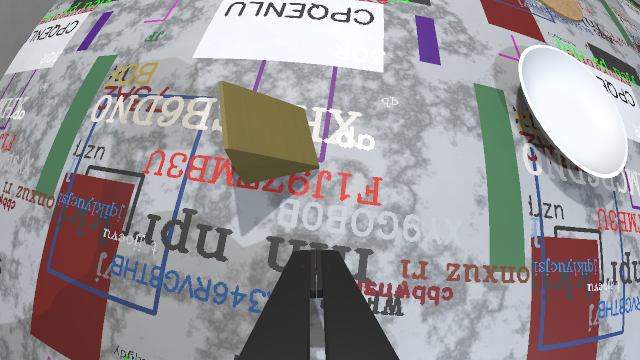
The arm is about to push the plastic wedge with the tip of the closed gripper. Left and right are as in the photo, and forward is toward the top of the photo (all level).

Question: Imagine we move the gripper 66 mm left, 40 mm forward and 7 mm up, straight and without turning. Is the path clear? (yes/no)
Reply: yes

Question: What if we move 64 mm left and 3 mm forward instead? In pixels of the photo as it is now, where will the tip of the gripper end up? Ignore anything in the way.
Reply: (178, 241)

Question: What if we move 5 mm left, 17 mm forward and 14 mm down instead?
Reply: (306, 223)
